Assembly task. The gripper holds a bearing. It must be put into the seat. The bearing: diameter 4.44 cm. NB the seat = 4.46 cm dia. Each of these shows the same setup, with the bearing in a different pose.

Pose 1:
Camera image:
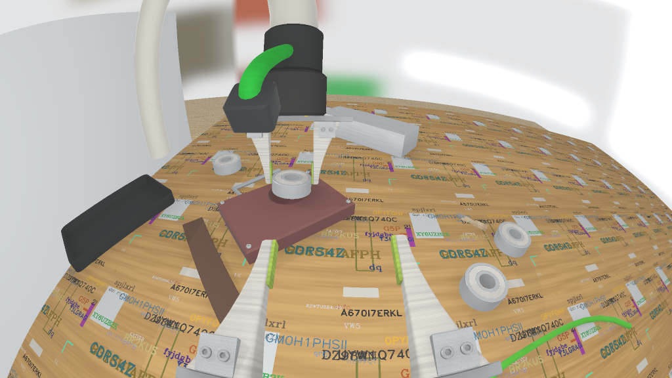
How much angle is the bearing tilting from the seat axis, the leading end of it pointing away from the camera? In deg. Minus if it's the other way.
-6
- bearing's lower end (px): (291, 189)
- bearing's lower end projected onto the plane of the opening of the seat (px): (291, 192)
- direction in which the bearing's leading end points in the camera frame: [-0.10, 0.89, 0.44]
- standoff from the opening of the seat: 5 mm

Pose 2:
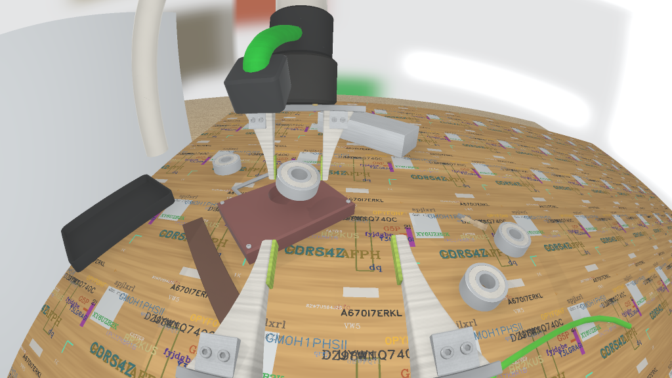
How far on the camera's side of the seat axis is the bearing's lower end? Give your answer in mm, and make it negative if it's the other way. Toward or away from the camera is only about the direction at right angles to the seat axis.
19
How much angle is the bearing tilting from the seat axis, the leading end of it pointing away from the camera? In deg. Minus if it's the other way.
13
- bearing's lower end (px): (296, 184)
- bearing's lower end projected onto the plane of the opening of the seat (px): (297, 201)
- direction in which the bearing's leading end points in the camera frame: [-0.27, 0.69, 0.66]
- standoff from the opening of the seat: 21 mm

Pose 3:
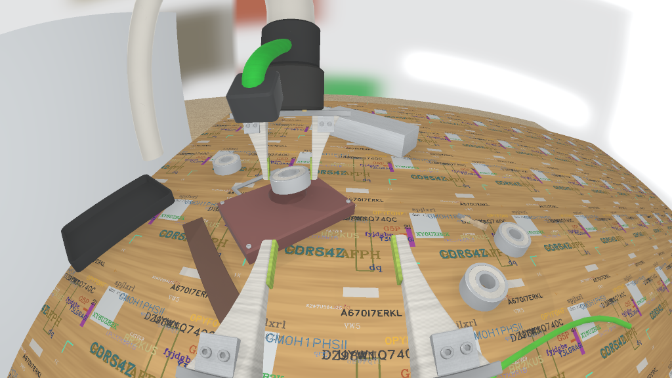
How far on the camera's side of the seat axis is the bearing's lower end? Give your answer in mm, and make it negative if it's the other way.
1
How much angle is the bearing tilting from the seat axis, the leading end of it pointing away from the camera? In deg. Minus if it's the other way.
-9
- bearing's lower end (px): (291, 185)
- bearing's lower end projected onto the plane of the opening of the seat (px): (292, 193)
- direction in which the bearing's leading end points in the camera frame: [0.14, 0.89, 0.43]
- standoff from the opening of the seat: 10 mm

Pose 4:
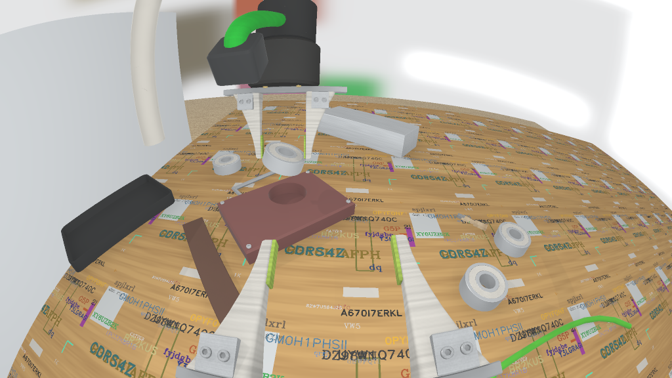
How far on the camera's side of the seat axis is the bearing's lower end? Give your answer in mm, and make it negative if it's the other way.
-2
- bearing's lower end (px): (282, 164)
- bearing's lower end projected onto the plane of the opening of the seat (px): (284, 192)
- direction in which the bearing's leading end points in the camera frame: [-0.37, 0.78, 0.50]
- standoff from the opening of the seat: 36 mm
